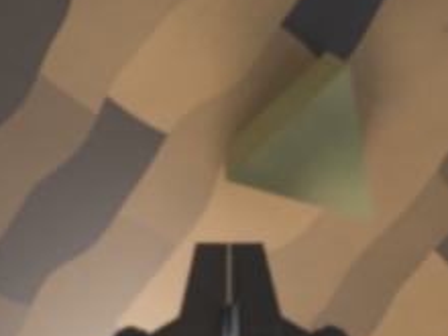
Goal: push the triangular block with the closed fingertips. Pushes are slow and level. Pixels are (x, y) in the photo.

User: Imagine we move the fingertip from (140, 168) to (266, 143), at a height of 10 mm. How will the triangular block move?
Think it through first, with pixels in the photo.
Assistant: In the photo, it goes mostly right.
The center of mass is at (307, 142). Projected to the push's height, it's at (304, 136).
The push's line passes through the center of mass.
Pushing right, through the center of mass, slides it with almost no turn.
Answer: It slides along with almost no turn.
